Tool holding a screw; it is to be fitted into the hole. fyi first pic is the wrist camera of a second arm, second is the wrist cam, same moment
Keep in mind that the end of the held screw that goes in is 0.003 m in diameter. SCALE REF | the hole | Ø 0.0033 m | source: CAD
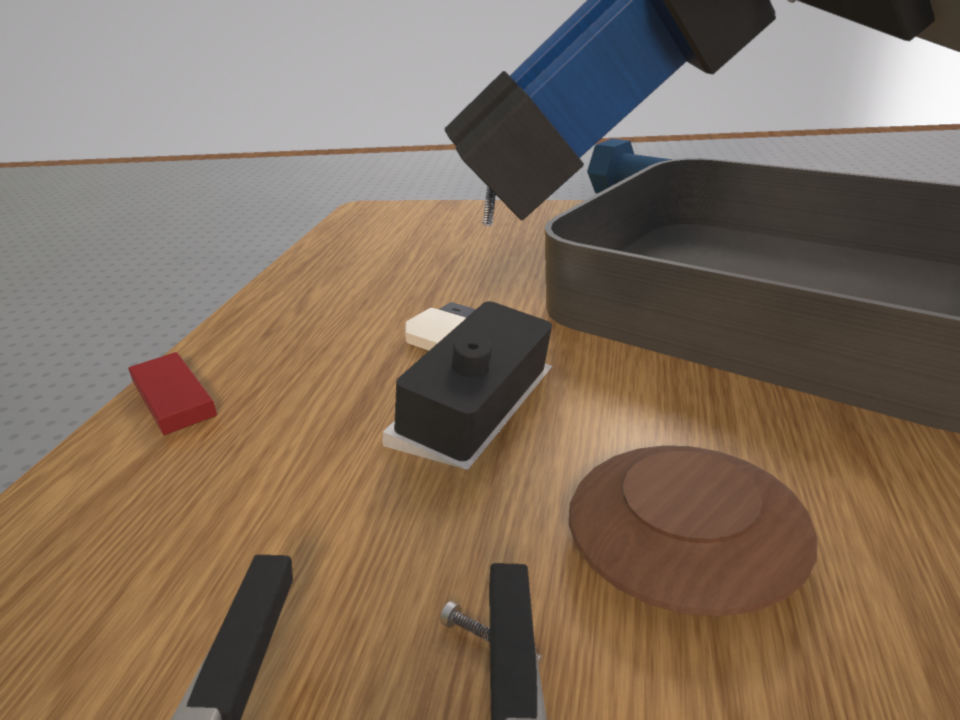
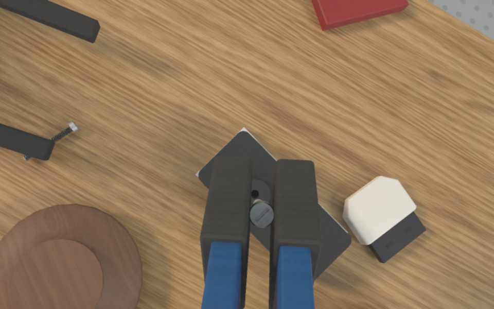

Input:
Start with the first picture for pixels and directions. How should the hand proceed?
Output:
It's lined up and straight, so guide it straight in.

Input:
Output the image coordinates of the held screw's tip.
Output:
[487, 224]

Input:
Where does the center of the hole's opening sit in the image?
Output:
[472, 346]

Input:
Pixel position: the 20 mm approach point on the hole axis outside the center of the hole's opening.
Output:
[479, 291]

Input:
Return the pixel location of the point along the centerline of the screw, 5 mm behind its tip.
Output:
[489, 207]

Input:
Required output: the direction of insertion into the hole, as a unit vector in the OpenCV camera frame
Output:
[-0.10, 0.82, 0.57]

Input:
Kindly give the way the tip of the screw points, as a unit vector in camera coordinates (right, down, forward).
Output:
[-0.10, 0.82, 0.57]

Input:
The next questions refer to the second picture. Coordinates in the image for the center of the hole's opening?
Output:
[254, 194]

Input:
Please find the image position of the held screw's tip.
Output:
[258, 204]

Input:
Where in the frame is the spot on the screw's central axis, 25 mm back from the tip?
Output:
[261, 214]

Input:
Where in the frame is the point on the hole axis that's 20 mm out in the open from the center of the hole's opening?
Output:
[256, 198]

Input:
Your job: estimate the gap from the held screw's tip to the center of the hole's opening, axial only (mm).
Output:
42 mm

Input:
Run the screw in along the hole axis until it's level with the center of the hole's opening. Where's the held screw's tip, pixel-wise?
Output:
[254, 194]

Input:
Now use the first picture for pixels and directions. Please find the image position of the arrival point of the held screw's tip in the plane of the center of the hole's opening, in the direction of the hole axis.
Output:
[473, 346]

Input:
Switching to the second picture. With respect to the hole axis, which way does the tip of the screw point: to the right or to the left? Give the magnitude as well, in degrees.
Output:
0 deg
